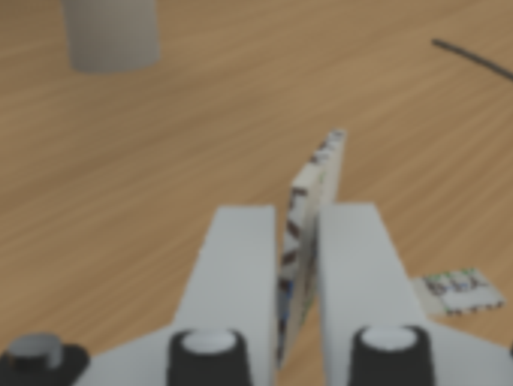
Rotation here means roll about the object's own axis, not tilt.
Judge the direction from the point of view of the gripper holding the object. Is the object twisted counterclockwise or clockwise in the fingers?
Clockwise
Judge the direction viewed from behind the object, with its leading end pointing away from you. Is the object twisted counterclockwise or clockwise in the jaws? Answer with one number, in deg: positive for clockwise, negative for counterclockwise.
9
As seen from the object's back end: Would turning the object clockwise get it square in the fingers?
No
